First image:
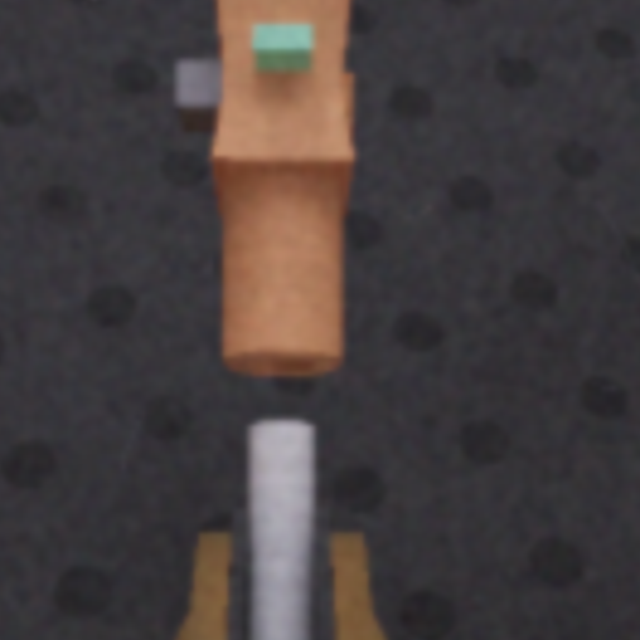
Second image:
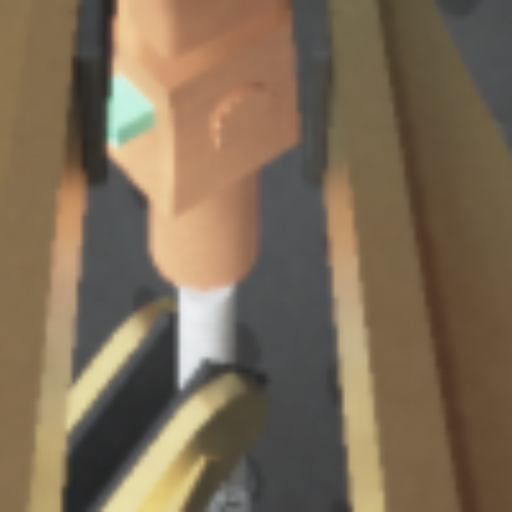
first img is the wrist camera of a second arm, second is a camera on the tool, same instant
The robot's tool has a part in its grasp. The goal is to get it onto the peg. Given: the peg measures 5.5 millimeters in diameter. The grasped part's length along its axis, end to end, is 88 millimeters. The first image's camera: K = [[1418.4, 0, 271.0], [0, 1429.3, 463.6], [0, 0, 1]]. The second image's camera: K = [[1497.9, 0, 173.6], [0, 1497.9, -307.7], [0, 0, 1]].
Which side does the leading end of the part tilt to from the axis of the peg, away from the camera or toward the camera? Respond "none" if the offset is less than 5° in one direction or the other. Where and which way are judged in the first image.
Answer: none
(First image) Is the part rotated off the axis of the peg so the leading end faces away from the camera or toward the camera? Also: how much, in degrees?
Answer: 0°
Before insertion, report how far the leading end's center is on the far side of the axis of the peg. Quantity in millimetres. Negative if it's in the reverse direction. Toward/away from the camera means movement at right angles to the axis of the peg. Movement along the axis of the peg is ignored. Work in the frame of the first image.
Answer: -0.1
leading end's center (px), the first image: [282, 365]
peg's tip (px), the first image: [281, 427]
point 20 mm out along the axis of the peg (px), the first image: [282, 203]
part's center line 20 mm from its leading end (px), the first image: [282, 144]
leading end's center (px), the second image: [204, 246]
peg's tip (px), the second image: [205, 281]
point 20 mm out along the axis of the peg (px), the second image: [204, 143]
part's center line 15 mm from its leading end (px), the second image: [204, 140]
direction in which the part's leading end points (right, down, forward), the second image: [0.02, 0.84, 0.53]
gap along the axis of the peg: 5.4 mm
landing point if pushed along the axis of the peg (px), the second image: [204, 281]
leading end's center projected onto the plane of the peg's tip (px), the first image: [281, 427]
